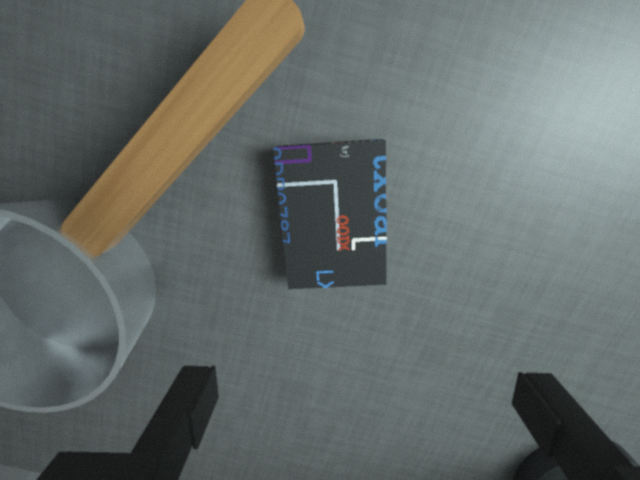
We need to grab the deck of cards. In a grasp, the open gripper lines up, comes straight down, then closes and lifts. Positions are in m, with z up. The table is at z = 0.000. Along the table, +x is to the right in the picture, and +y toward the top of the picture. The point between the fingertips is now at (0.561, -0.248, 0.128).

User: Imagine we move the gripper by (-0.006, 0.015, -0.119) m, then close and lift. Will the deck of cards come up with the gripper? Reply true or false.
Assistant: true

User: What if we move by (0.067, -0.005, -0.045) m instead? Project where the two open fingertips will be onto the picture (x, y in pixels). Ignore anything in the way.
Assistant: (425, 313) and (631, 316)

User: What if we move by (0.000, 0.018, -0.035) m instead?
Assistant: (243, 268) and (471, 271)

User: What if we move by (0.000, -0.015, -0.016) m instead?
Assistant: (236, 384) and (481, 389)

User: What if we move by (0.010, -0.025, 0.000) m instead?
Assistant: (258, 452) and (533, 460)

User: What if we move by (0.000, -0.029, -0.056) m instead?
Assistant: (261, 346) and (439, 350)

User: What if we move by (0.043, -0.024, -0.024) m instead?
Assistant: (367, 392) and (595, 397)
